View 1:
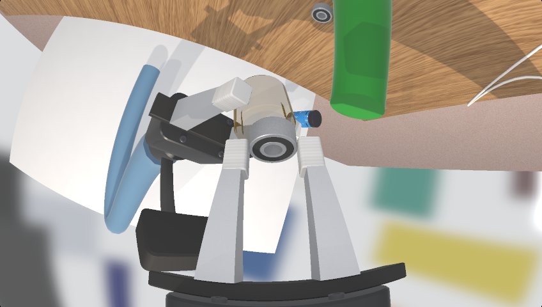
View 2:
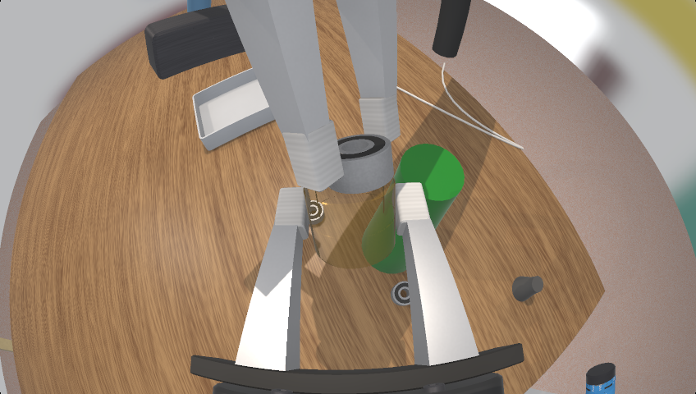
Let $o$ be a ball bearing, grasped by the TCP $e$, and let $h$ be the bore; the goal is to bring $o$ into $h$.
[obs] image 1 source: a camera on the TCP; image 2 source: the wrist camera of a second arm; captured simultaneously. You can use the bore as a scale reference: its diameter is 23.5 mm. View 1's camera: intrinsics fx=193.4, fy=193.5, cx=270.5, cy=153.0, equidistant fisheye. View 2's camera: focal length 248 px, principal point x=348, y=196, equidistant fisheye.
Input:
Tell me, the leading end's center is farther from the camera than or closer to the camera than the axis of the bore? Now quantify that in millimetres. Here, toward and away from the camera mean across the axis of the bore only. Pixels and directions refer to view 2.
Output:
farther, 1.1 mm

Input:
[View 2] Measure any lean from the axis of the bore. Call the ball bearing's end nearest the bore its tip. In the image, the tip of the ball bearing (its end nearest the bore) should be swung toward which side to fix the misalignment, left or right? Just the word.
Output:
left

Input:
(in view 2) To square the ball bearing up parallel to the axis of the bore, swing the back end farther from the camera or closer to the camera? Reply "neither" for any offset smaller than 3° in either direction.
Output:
farther
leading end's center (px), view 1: x=272, y=132
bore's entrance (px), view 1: x=265, y=128
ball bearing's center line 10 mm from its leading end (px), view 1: x=273, y=149
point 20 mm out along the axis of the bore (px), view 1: x=270, y=162
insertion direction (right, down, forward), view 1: [-0.14, -0.82, 0.56]
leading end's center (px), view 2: x=359, y=175
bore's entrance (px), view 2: x=348, y=181
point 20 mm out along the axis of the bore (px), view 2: x=342, y=122
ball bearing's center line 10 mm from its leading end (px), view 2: x=355, y=148
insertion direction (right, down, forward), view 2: [0.09, 0.88, 0.46]
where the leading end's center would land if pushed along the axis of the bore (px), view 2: x=360, y=179
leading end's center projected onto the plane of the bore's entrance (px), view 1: x=272, y=130
